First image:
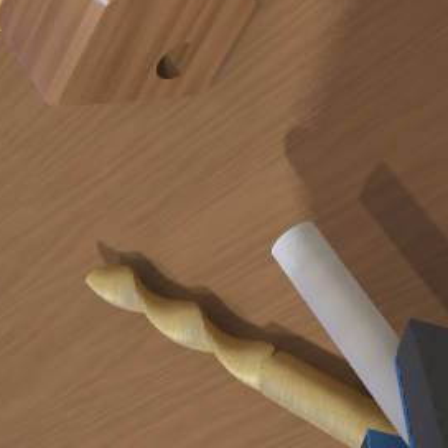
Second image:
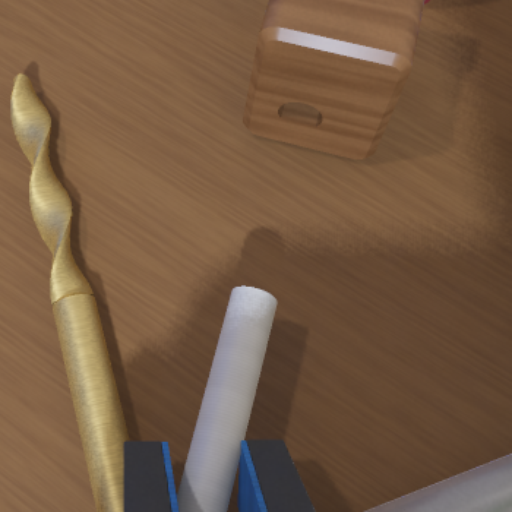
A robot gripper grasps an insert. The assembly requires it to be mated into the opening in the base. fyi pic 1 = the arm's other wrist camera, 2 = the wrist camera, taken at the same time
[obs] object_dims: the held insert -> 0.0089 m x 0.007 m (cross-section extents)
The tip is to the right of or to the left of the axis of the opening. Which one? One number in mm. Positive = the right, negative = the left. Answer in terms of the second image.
0.1
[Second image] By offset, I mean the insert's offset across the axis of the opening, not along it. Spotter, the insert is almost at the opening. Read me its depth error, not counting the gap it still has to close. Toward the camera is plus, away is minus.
+3.5 mm
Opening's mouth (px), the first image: (177, 61)
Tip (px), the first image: (293, 239)
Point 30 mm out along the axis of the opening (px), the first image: (259, 171)
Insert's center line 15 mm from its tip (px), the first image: (342, 307)
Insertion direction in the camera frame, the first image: [-0.54, -0.67, 0.51]
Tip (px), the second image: (254, 297)
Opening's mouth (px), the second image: (300, 115)
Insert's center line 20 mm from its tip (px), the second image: (229, 394)
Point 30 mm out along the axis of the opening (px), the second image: (269, 234)
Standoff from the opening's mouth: 45.6 mm
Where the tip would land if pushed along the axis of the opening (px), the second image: (302, 106)
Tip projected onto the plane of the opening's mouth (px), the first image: (164, 61)
